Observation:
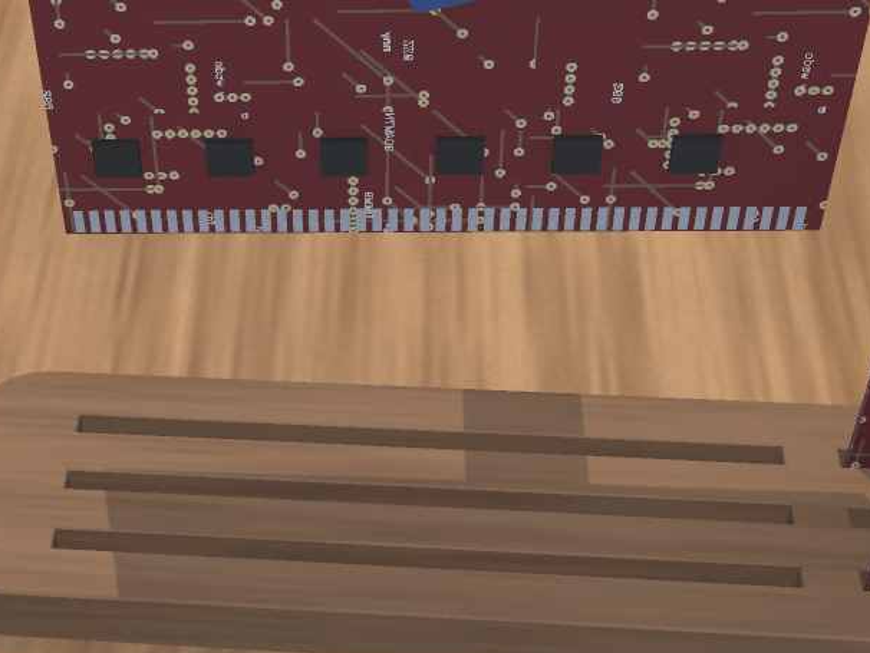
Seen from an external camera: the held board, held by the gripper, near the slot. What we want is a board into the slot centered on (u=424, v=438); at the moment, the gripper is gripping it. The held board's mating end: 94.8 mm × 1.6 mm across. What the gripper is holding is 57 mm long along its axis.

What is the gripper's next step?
Move the board 5.3 mm nearer to the camera. Then slide it straight in.
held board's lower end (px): [435, 229]
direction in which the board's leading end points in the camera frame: [0.07, 0.66, 0.75]
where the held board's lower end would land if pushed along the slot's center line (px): [423, 411]
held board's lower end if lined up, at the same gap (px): [436, 255]
